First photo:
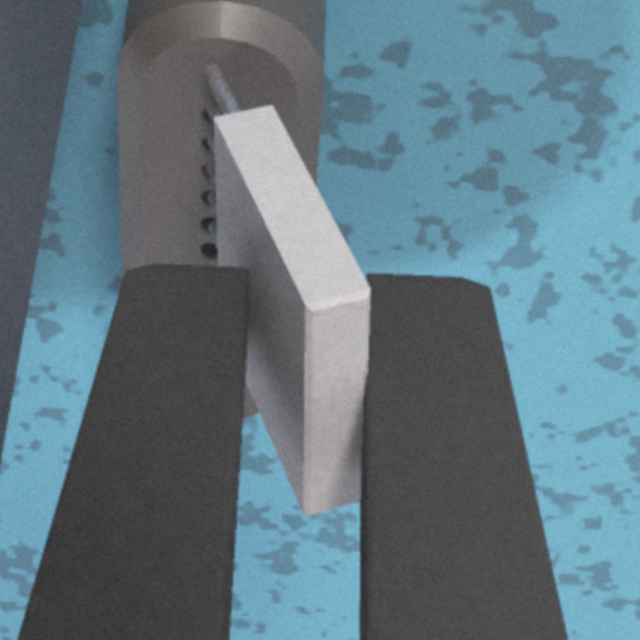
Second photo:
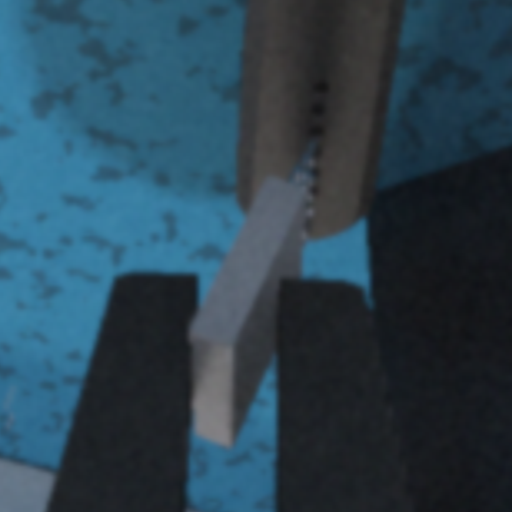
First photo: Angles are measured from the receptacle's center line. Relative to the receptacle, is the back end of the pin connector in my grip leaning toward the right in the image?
Yes
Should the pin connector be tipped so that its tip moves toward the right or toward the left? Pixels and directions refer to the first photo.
Its tip should move toward the right.
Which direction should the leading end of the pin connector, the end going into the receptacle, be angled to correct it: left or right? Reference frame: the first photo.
right
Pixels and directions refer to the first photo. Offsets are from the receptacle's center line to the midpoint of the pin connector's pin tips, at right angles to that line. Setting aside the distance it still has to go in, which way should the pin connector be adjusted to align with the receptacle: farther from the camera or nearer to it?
Farther
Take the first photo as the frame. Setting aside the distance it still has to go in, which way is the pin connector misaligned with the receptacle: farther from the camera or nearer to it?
Nearer
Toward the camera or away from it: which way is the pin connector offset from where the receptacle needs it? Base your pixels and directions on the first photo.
Toward
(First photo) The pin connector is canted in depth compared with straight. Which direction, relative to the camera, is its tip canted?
Away from the camera
